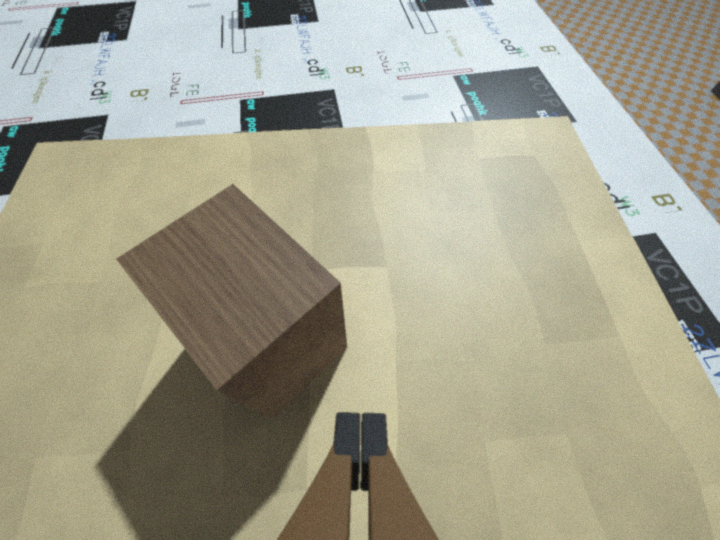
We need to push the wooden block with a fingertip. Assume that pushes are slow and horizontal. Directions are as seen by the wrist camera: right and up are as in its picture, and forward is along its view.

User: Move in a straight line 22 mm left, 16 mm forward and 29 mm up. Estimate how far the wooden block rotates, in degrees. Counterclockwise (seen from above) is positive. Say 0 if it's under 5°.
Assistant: 7

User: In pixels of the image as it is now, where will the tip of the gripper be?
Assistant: (303, 331)

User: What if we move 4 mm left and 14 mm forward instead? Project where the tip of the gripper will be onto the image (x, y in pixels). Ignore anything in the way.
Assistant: (349, 410)

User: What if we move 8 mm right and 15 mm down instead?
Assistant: (384, 471)

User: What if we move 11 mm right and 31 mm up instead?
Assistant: (392, 335)

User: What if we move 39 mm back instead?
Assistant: (361, 500)

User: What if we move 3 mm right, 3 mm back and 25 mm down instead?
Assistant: (368, 504)

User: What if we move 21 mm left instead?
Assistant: (299, 426)
